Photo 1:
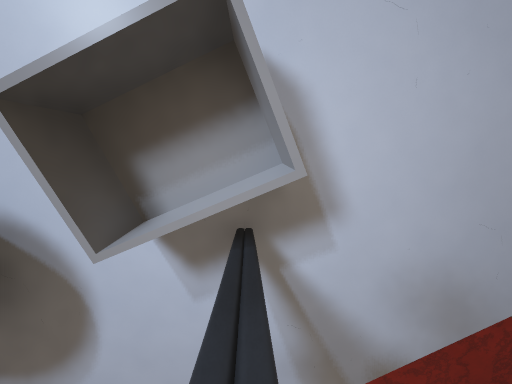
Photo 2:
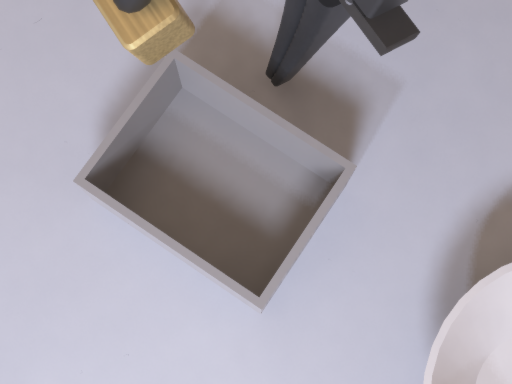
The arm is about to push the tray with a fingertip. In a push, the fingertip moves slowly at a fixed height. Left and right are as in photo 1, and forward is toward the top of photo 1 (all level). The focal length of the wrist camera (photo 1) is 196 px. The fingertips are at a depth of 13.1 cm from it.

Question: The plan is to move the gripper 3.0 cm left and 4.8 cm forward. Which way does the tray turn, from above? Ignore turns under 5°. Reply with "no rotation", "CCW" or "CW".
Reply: no rotation

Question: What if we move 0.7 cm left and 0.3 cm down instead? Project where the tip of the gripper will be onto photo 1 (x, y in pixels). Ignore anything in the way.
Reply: (234, 231)

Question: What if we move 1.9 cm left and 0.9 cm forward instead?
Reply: (215, 221)
